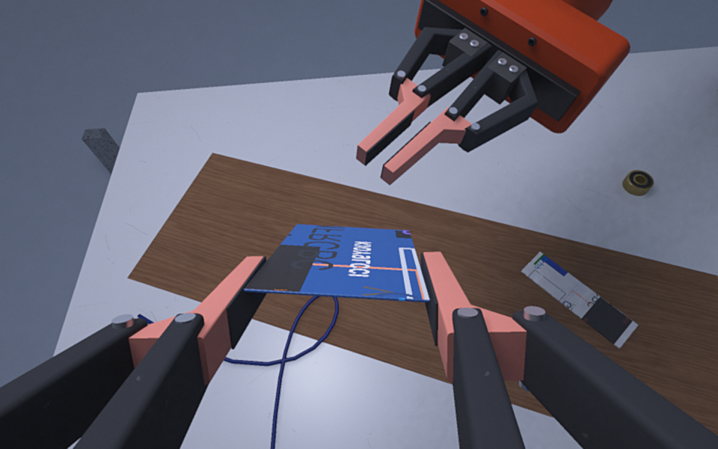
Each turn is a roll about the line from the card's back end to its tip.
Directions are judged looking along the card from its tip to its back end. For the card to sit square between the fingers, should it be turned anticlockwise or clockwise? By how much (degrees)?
clockwise, 5 degrees
